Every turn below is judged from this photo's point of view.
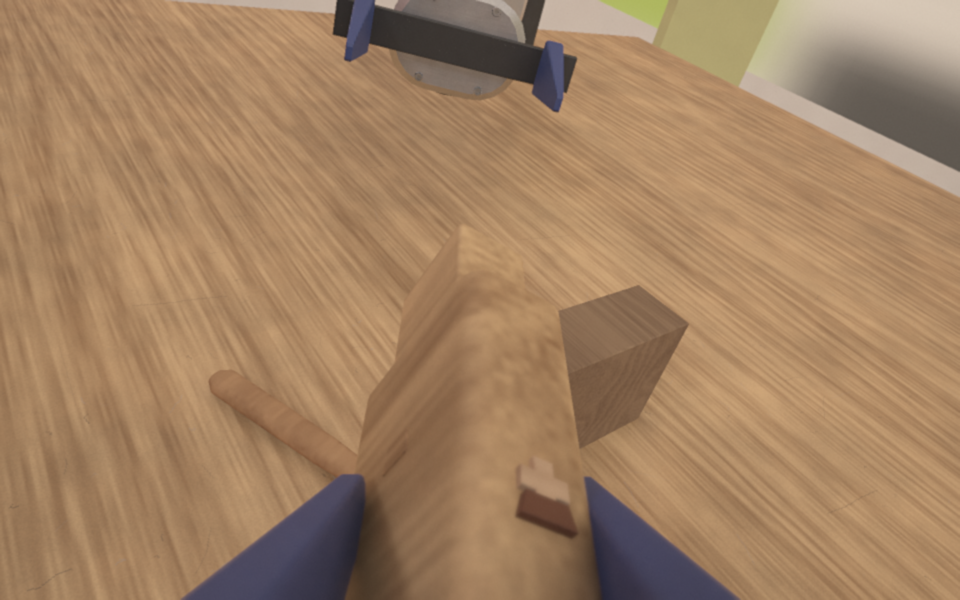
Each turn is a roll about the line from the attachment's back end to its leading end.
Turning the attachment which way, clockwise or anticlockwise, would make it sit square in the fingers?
Anticlockwise

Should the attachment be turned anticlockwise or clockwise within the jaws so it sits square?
Anticlockwise

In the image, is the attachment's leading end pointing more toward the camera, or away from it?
Away
